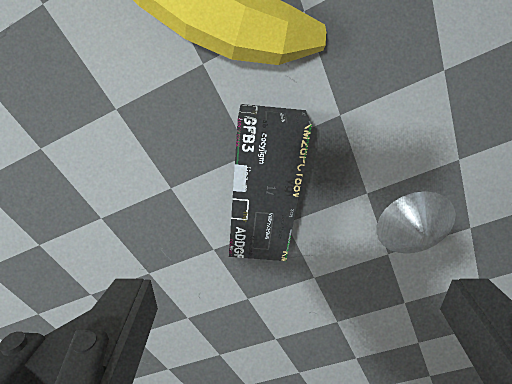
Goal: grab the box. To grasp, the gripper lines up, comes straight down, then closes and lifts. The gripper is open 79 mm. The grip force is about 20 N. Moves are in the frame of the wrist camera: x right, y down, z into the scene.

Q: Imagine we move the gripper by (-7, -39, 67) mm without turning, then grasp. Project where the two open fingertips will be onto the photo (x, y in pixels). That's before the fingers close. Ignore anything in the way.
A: (183, 168) and (347, 167)

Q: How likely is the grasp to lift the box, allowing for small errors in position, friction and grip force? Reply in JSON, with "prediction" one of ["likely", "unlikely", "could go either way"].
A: {"prediction": "unlikely"}
